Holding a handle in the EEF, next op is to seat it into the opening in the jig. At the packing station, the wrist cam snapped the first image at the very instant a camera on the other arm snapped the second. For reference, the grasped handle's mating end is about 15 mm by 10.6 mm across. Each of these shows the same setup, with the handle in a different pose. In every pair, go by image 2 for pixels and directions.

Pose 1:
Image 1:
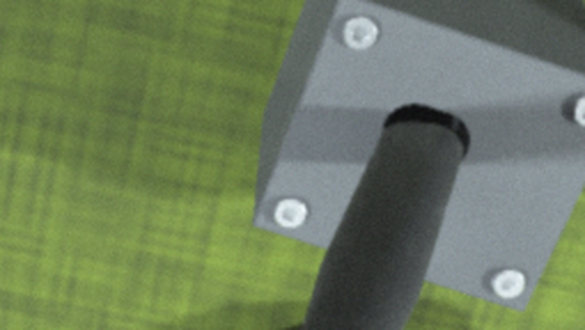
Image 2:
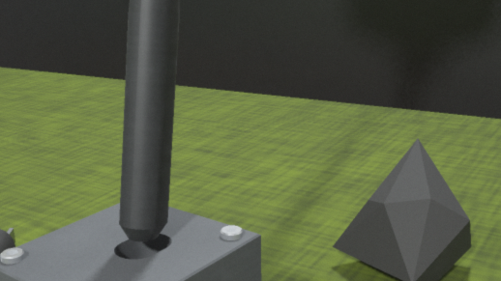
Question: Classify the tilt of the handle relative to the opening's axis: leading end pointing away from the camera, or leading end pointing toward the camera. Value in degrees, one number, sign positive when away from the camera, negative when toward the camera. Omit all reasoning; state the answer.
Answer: -9.1

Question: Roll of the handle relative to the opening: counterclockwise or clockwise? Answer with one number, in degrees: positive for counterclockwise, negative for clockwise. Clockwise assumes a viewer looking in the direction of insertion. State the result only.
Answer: 19.0
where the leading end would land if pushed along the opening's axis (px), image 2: (143, 244)
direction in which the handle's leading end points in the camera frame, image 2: [-0.06, 0.98, 0.18]
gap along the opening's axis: 0.21 cm

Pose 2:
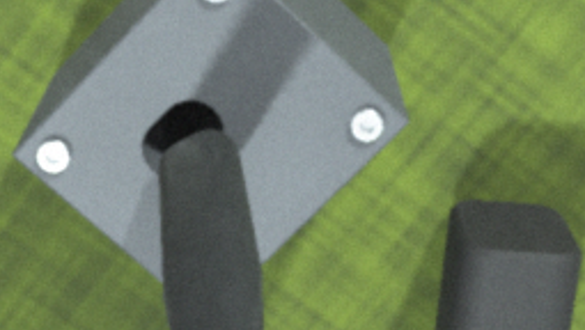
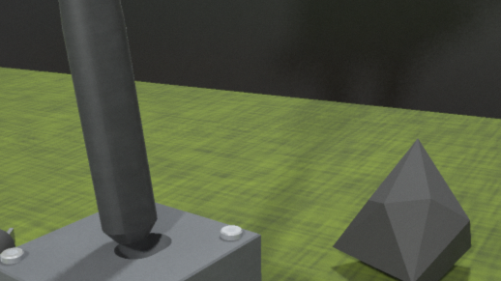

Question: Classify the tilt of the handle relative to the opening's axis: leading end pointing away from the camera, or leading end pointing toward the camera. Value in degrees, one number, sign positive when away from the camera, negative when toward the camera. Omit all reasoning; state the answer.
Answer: -1.3

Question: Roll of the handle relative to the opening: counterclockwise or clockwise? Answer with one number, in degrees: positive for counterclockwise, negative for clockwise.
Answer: -17.8
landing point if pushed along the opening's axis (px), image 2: (132, 241)
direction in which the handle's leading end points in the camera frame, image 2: [0.14, 0.93, 0.33]
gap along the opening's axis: 0.13 cm
